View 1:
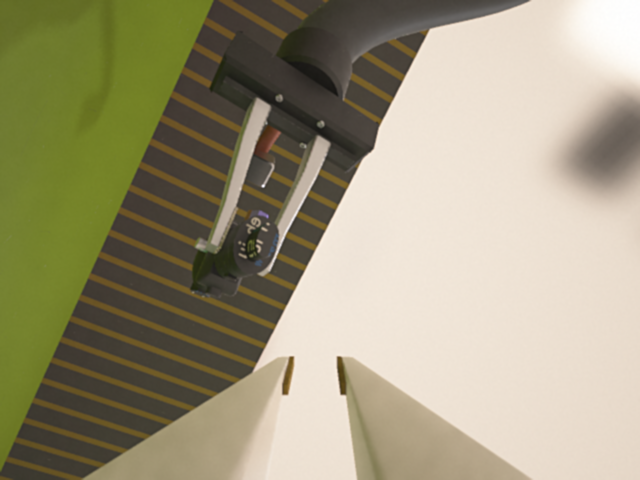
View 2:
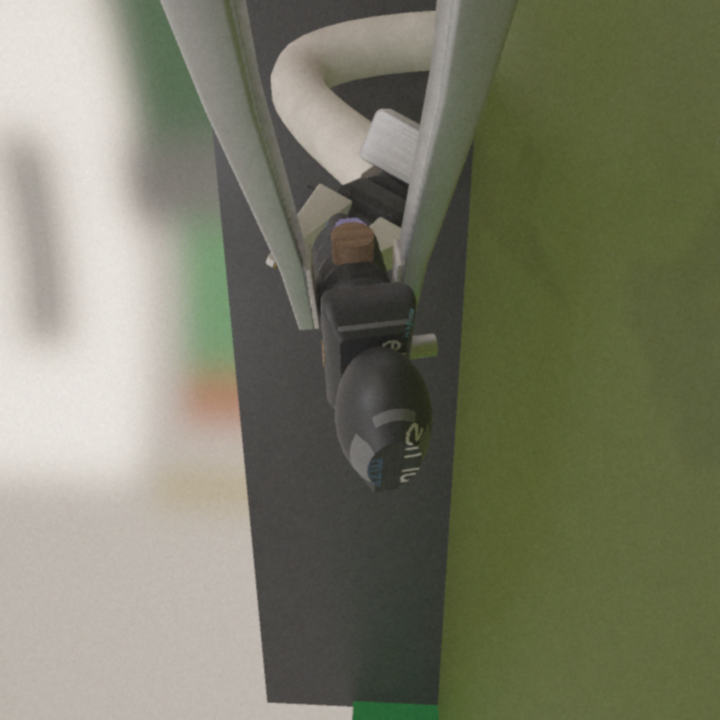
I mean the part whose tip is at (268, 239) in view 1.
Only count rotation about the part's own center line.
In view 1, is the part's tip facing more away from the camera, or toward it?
Toward
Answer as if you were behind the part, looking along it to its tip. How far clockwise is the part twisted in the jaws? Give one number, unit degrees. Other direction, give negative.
+2
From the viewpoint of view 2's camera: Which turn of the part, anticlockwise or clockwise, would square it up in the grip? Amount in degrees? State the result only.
Anticlockwise, 2°
